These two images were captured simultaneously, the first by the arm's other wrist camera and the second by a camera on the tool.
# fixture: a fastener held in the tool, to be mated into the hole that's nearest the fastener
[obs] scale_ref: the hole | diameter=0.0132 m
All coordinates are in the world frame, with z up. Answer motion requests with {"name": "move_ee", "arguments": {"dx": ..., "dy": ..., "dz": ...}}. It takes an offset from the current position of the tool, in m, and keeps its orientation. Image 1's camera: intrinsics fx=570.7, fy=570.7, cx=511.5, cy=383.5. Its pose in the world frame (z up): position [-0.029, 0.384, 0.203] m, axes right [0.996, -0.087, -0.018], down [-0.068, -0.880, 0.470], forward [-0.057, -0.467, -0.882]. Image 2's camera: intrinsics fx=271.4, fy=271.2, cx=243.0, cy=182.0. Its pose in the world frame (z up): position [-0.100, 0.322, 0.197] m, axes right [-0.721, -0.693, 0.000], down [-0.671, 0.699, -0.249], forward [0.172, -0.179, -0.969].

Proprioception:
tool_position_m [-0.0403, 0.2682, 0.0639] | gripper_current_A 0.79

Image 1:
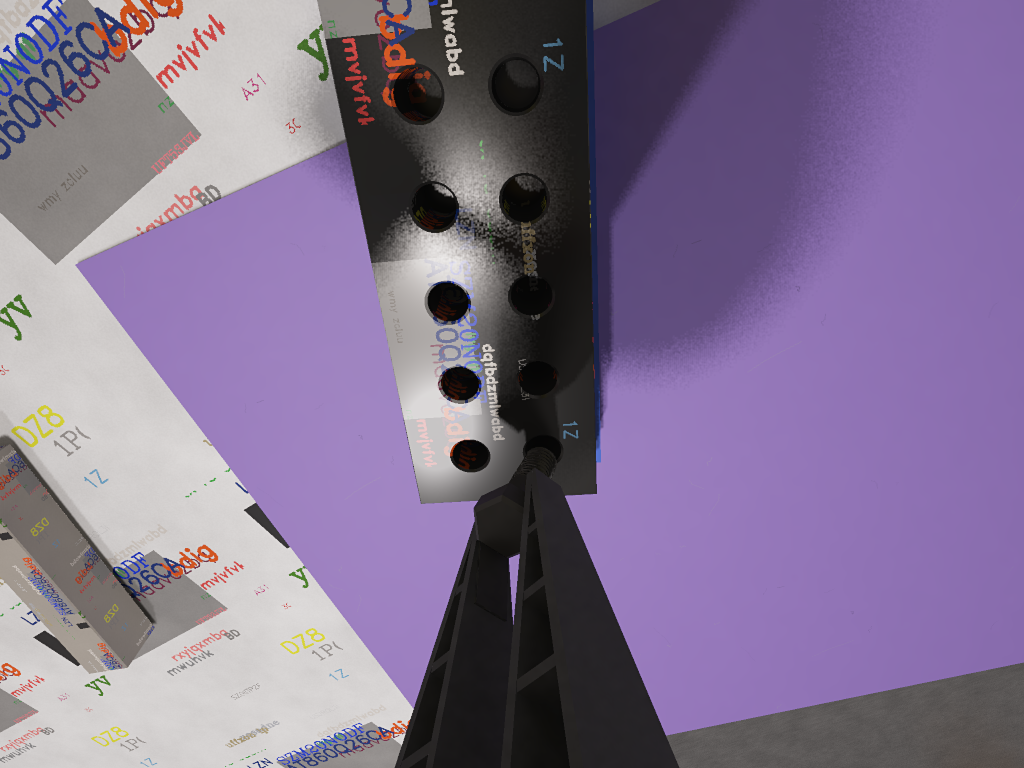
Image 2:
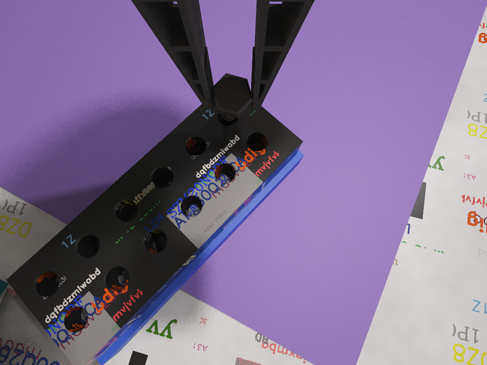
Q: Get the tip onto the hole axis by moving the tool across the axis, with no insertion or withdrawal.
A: {"name": "move_ee", "arguments": {"dx": 0.0008, "dy": 0.0008, "dz": 0.0000}}
